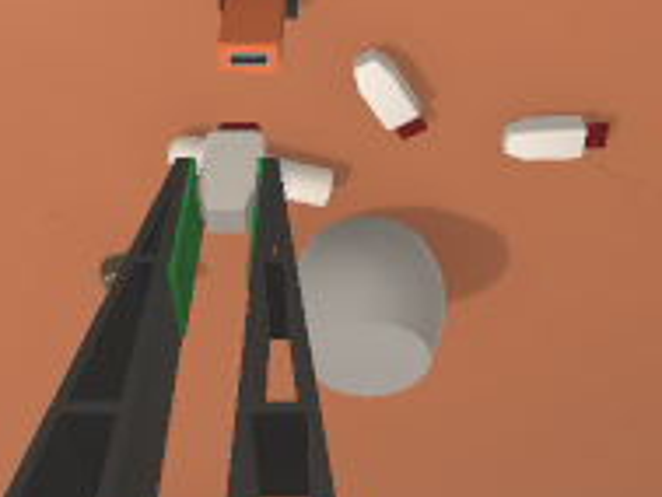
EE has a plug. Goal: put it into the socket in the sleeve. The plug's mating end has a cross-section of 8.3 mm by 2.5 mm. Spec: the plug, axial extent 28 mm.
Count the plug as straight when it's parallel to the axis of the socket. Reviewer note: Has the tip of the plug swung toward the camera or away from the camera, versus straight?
The tip has swung 3° away from the camera.
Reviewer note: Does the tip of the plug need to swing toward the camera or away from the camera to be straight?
The tip needs to swing 3° toward the camera.
